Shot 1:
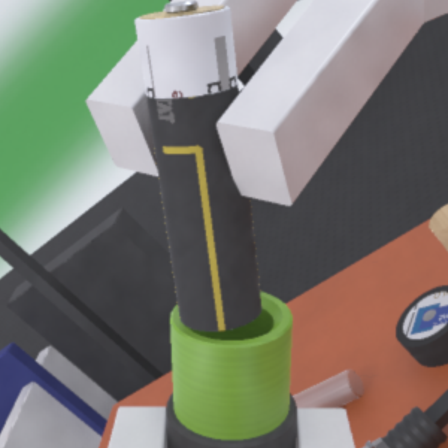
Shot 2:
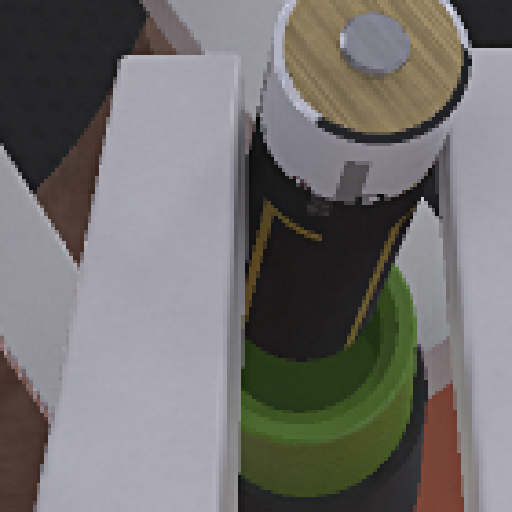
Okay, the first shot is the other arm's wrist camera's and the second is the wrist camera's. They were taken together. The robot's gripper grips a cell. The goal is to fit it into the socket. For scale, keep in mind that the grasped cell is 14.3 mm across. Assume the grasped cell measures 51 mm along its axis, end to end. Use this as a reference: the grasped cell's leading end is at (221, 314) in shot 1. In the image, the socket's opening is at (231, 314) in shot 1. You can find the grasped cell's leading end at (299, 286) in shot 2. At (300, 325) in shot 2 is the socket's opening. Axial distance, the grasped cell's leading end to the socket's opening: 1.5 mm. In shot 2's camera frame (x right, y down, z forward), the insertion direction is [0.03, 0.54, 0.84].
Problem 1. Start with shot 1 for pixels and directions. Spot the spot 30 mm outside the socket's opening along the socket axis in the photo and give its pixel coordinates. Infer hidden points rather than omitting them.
(231, 149)
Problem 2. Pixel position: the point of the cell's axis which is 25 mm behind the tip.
(202, 173)
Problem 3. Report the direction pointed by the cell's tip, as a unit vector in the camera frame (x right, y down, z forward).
[0.12, 0.92, 0.38]
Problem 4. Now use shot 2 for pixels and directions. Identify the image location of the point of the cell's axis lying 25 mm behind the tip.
(331, 182)
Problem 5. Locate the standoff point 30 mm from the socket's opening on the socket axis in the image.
(289, 204)
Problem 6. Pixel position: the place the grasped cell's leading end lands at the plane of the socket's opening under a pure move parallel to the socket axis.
(300, 291)
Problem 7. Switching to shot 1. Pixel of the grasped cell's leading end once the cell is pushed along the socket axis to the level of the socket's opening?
(221, 322)
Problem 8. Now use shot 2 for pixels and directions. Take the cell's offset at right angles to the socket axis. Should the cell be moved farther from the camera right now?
No
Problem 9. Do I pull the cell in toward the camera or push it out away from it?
Pull it in toward the camera, 3.2 mm.
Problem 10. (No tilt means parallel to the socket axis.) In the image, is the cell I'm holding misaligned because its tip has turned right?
No
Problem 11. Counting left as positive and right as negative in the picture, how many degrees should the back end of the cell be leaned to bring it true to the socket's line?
8°
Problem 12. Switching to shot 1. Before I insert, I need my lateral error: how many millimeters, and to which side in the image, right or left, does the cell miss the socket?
1.8 mm, left
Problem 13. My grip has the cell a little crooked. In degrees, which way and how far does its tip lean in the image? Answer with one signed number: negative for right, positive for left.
-6°
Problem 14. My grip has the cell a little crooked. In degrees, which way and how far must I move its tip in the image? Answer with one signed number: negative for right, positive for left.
6°
